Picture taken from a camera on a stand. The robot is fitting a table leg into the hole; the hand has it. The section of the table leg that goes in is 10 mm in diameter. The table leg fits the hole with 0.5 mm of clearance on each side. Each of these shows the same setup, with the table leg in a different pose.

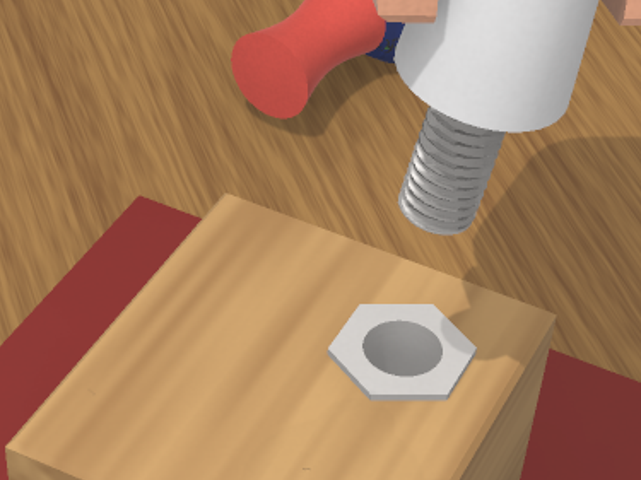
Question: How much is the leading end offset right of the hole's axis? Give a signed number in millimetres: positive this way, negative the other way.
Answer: 1.7
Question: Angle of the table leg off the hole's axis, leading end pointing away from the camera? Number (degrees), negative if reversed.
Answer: -2
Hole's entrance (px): x=402, y=348
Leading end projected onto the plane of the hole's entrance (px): x=414, y=352

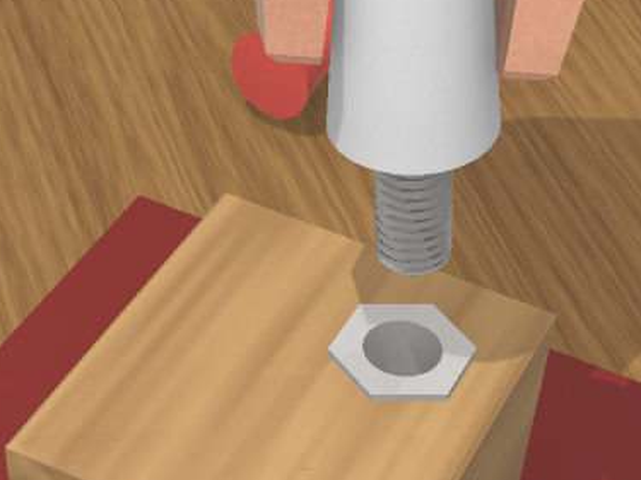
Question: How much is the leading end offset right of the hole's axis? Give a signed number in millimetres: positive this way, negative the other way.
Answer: -0.2
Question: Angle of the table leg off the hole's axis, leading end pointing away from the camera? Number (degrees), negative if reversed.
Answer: -1
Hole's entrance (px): x=402, y=348
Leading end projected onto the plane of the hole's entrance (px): x=402, y=338

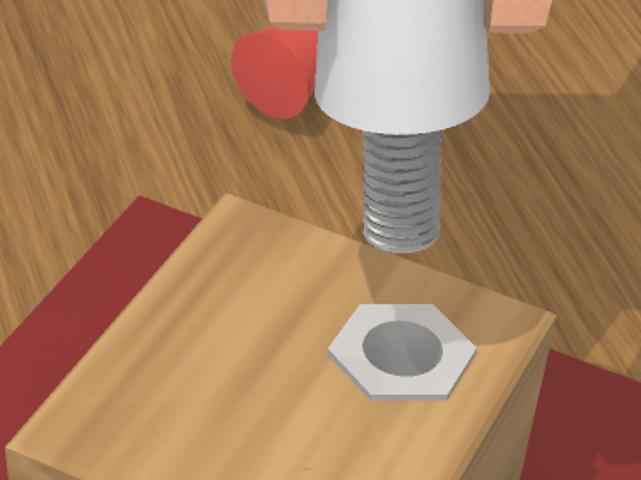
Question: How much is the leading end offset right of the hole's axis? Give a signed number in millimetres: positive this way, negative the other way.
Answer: -2.0
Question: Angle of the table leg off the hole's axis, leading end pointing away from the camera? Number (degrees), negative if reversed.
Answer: -7
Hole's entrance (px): x=402, y=348
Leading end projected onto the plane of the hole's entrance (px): x=389, y=337

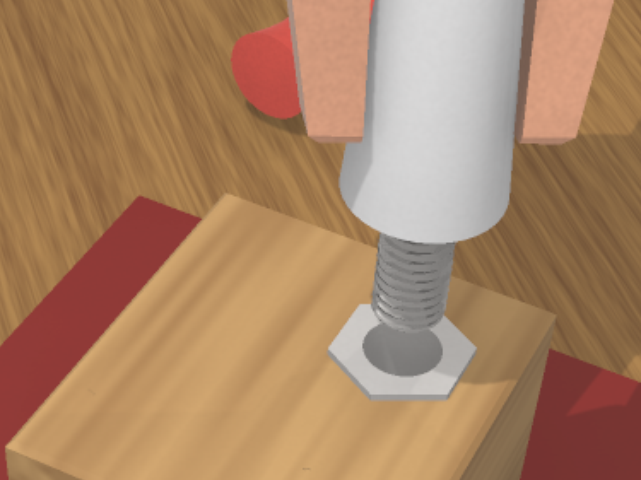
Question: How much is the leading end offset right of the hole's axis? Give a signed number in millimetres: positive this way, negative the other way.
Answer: 0.0
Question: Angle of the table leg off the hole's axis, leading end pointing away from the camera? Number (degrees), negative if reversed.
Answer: 0
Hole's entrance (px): x=402, y=348
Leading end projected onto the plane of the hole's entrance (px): x=402, y=348

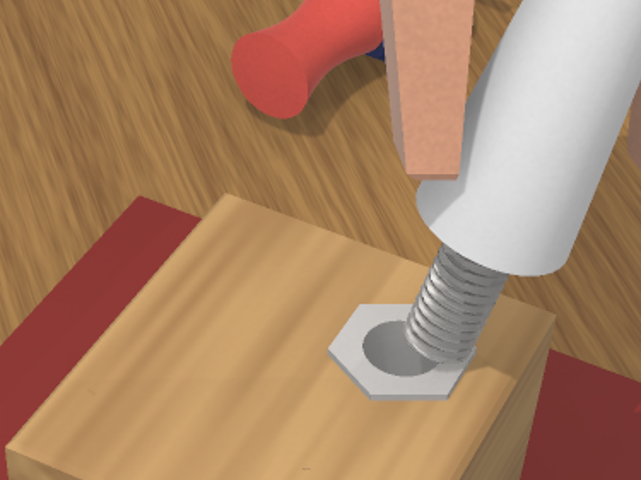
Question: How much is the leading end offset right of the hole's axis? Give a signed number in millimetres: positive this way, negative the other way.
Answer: 4.3
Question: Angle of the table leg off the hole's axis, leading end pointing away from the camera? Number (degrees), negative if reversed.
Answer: -7
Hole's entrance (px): x=402, y=348
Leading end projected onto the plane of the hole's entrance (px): x=434, y=348

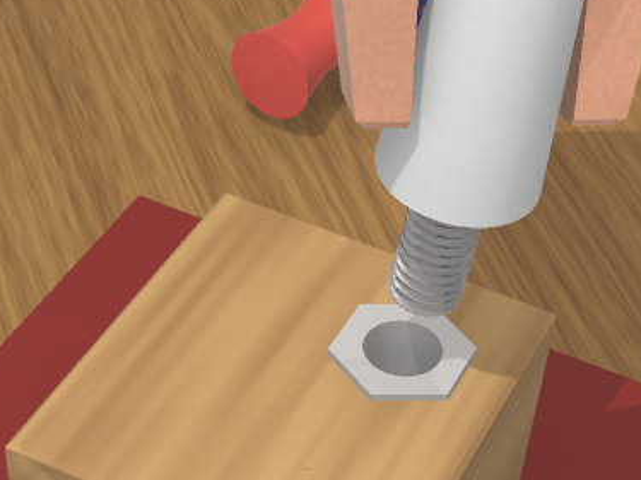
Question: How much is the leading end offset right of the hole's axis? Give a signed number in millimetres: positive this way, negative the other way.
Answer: 1.7
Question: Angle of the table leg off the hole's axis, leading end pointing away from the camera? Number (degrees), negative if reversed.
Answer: -1
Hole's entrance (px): x=402, y=348
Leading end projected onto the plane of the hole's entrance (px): x=416, y=342

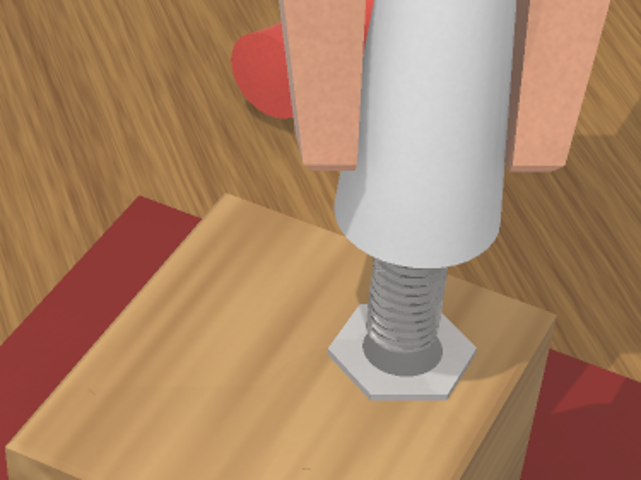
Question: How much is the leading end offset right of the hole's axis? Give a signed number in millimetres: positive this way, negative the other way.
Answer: -0.5
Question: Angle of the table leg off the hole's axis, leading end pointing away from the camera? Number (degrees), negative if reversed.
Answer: 0
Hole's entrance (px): x=402, y=348
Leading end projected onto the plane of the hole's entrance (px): x=400, y=340

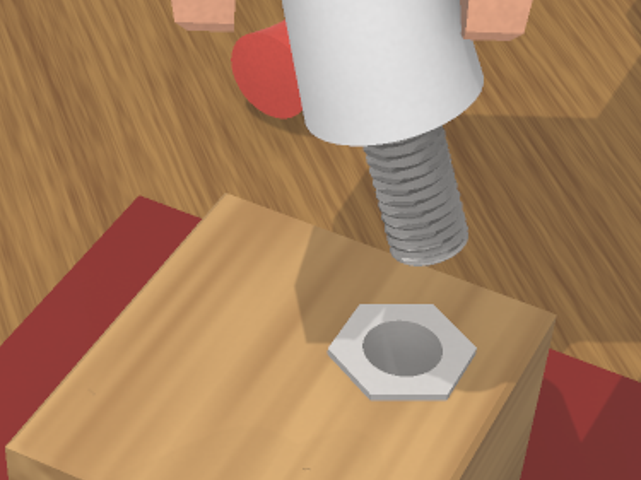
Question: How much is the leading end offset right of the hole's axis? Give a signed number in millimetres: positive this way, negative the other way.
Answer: 1.7
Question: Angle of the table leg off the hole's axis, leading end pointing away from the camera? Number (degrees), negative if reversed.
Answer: -7
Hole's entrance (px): x=402, y=348
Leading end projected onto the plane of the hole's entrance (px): x=410, y=384
